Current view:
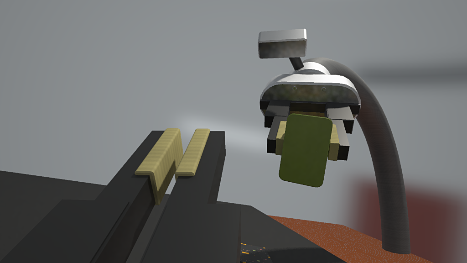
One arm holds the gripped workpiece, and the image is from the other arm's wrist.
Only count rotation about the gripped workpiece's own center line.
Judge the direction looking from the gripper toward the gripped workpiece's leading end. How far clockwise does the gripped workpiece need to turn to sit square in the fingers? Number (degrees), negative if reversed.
+4
